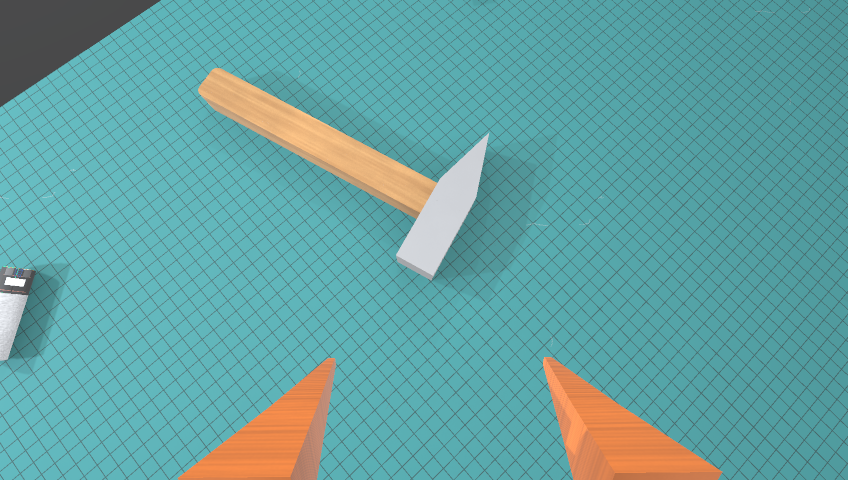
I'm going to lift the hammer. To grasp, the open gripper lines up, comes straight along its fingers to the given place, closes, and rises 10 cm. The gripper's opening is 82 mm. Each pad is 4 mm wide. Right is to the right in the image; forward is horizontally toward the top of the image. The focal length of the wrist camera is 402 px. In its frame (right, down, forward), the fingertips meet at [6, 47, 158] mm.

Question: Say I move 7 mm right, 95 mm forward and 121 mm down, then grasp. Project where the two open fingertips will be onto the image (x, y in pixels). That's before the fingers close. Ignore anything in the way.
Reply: [382, 213] and [493, 213]

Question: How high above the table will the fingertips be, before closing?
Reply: 25 mm

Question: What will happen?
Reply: It slips out of the fingers as they lift.

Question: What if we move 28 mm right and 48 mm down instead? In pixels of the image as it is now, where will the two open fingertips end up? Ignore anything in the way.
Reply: [408, 353] and [567, 352]

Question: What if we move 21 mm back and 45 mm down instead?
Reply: [351, 399] and [517, 398]

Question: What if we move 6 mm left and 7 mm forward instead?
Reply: [320, 341] and [526, 341]

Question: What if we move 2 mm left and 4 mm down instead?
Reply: [333, 360] and [536, 359]
